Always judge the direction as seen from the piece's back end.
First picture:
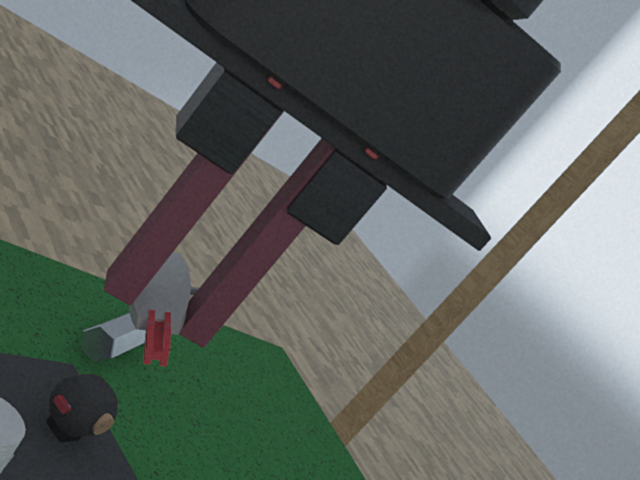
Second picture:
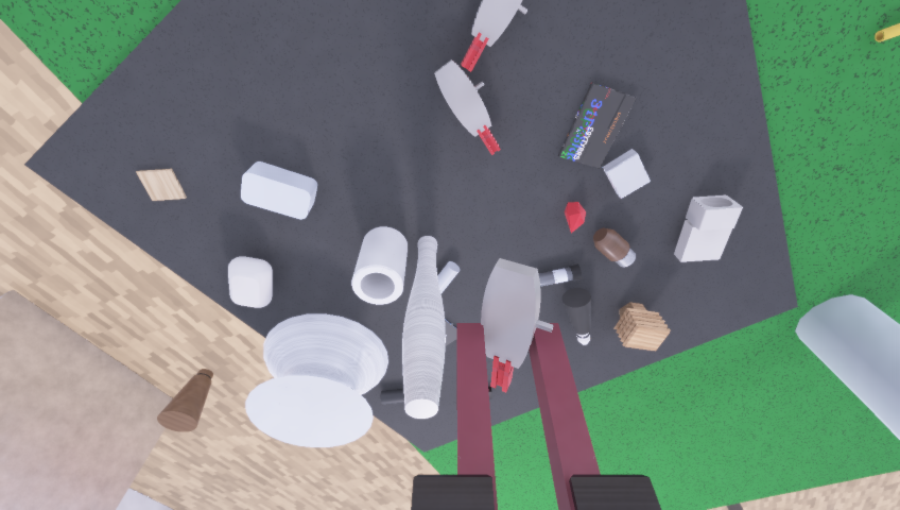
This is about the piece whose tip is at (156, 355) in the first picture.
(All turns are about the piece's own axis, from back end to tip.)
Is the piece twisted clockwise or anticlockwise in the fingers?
Clockwise
